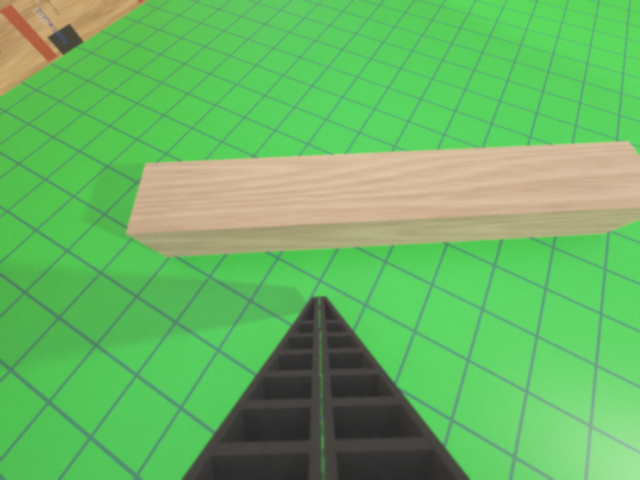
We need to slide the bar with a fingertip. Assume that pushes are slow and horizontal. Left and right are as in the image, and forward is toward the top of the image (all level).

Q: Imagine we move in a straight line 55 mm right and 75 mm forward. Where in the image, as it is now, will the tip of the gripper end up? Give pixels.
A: (411, 178)

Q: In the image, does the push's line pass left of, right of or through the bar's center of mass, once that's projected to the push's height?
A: Through it

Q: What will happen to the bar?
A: It slides along with almost no turn.

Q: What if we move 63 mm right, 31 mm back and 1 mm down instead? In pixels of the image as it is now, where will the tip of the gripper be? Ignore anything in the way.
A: (463, 380)
